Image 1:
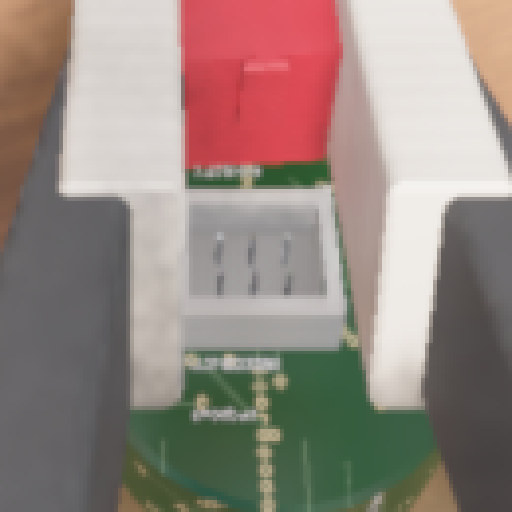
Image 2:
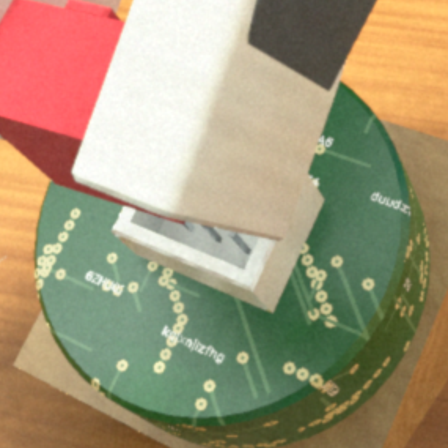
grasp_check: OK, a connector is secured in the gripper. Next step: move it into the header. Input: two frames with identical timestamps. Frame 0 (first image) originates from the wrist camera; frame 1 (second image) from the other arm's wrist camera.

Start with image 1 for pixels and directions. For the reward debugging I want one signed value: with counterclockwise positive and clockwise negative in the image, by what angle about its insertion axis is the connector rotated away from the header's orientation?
4°

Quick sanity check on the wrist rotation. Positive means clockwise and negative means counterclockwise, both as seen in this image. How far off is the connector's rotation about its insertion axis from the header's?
-4°

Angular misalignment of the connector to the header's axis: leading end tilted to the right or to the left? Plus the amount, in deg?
0°

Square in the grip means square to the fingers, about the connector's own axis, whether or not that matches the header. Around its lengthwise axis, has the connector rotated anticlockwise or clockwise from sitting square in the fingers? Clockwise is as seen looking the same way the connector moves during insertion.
anticlockwise

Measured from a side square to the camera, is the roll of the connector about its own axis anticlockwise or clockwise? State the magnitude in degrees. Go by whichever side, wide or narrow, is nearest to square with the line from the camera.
12° anticlockwise

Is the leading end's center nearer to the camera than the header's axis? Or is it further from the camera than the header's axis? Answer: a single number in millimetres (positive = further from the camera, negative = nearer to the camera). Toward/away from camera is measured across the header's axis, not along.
2.9

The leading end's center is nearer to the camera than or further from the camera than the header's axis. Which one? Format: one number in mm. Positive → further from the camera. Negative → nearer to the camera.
2.9
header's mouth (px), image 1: x=255, y=247
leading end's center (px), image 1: x=247, y=120
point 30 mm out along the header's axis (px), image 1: x=269, y=109
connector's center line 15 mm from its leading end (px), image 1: x=254, y=41
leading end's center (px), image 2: x=139, y=157
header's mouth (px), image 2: x=206, y=202
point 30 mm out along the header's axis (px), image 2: x=112, y=94
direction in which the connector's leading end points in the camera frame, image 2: [0.34, 0.45, 0.82]
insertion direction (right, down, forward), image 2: [0.34, 0.45, 0.82]
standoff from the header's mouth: 22.6 mm
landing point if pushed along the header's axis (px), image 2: x=207, y=230
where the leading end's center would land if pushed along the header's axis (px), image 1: x=238, y=222
